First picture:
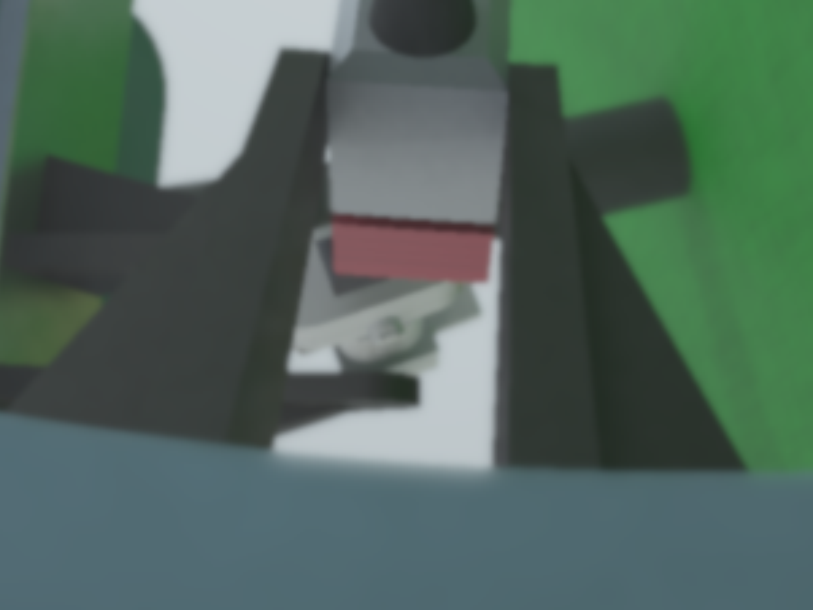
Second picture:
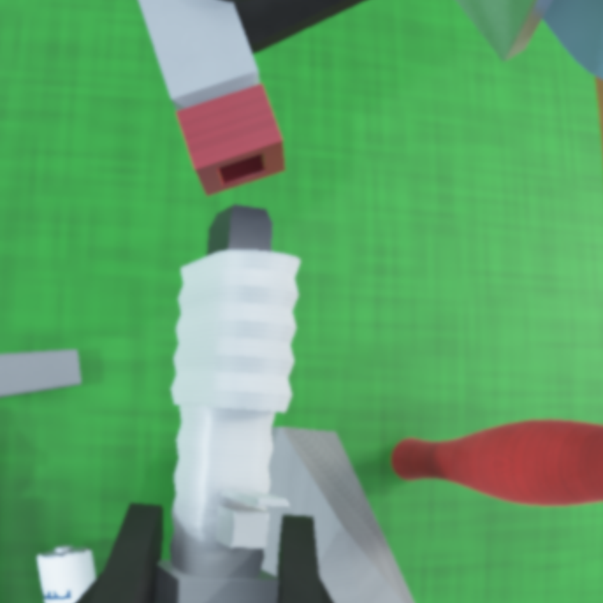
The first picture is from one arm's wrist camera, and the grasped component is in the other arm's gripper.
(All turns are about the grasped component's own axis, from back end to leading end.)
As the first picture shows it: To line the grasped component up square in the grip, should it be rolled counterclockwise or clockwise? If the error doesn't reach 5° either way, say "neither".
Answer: Clockwise
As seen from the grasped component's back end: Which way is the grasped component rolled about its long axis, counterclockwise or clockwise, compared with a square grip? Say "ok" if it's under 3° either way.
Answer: Clockwise
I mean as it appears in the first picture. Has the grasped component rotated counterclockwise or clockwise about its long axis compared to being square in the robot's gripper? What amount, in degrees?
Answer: Counterclockwise, 22°
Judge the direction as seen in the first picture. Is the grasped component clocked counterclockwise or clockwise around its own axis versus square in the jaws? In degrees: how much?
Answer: Counterclockwise, 22°
